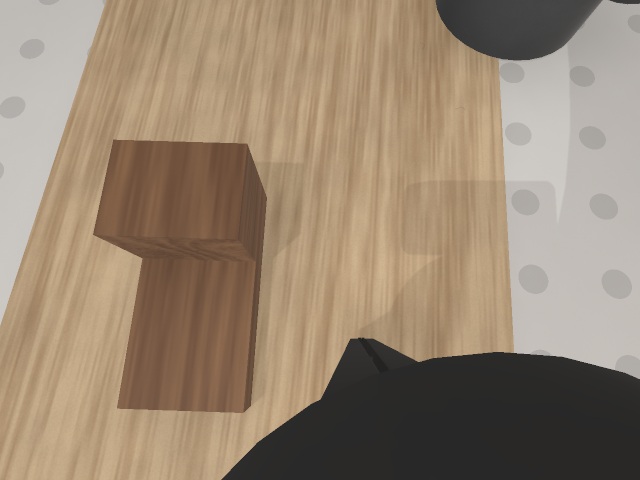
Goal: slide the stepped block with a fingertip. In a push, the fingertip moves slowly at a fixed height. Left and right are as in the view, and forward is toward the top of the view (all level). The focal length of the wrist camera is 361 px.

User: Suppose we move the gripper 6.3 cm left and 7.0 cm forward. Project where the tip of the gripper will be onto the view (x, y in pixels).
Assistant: (231, 205)

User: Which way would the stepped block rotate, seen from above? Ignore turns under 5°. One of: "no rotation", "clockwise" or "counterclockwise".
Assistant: counterclockwise

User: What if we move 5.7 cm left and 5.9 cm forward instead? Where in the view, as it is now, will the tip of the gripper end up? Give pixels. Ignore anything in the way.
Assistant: (240, 226)
